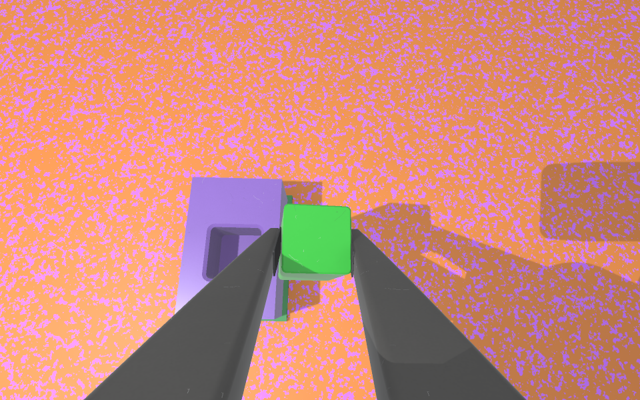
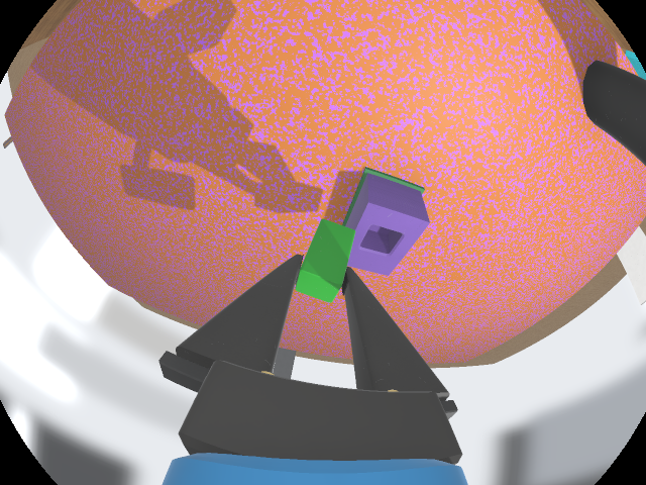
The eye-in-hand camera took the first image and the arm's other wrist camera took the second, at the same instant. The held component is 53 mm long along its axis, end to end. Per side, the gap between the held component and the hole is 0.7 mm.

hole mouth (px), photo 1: (233, 252)
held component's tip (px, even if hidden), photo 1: (305, 253)
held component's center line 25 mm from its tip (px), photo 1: (310, 247)
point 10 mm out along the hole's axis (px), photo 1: (229, 249)
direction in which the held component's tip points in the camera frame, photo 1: [-0.14, 0.27, 0.95]
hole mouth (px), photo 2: (380, 241)
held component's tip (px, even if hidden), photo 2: (334, 235)
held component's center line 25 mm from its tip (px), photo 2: (326, 258)
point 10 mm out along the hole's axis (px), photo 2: (381, 250)
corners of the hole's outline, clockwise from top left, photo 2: (371, 225), (403, 235), (388, 255), (359, 247)
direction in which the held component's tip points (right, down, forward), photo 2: [0.26, -0.70, 0.67]
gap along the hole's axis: 9.0 mm
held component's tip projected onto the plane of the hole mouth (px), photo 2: (335, 228)
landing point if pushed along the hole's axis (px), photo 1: (305, 255)

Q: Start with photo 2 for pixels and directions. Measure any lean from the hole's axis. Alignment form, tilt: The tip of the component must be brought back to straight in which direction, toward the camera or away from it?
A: The tip must be brought back 2° toward the camera.

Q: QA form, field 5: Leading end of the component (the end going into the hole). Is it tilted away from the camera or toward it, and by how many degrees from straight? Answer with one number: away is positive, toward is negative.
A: 2°

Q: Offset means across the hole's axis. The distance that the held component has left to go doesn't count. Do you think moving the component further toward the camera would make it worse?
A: Yes

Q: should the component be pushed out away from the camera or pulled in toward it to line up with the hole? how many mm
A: pushed out away from the camera, 13.7 mm

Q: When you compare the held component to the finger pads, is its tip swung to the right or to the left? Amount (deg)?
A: right, 7°

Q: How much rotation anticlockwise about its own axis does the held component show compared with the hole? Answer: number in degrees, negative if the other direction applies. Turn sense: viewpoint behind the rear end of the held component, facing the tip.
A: 1

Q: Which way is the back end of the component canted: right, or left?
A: It's canted left.

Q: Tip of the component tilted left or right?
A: Right

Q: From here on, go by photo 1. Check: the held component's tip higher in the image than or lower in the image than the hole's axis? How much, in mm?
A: lower, 2.0 mm

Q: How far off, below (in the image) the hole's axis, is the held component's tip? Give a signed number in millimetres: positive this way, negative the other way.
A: 2.0

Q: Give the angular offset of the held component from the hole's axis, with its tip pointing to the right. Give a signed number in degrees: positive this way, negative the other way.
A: -7

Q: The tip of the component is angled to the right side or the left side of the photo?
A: It is angled to the left side.
